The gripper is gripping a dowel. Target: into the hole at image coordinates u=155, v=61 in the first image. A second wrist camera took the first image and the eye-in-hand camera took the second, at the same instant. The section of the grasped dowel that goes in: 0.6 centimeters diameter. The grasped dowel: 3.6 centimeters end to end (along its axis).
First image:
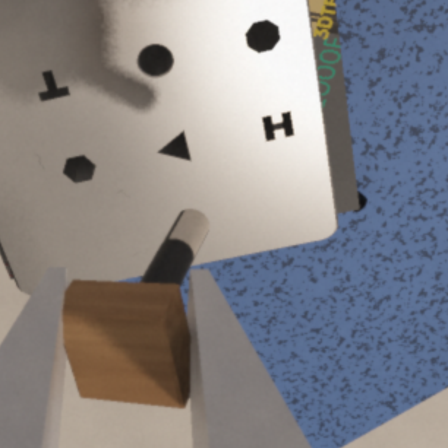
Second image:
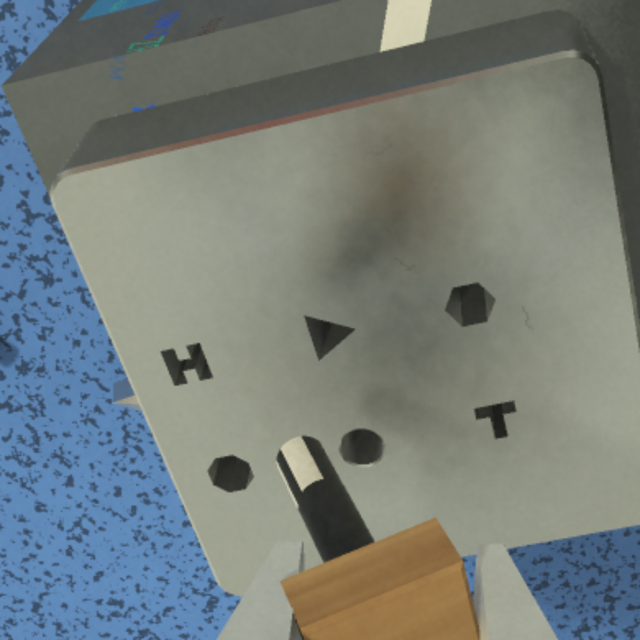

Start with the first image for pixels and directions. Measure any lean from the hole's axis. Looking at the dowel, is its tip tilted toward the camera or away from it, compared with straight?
away
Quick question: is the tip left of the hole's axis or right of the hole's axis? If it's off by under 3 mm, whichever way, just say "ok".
Right
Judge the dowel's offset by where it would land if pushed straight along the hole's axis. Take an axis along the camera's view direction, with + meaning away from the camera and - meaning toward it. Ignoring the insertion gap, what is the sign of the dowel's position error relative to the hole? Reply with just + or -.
+
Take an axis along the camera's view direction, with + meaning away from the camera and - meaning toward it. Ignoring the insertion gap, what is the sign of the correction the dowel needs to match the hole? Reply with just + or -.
-
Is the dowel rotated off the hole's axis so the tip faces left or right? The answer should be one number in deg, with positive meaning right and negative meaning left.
+20
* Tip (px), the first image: (193, 223)
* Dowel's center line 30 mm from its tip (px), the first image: (133, 333)
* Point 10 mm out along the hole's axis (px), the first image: (157, 83)
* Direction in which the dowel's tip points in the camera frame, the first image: [0.34, -0.52, 0.78]
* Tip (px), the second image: (300, 457)
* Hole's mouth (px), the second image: (362, 448)
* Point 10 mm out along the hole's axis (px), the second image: (359, 487)
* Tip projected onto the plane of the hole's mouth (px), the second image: (317, 342)
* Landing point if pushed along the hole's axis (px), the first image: (183, 143)
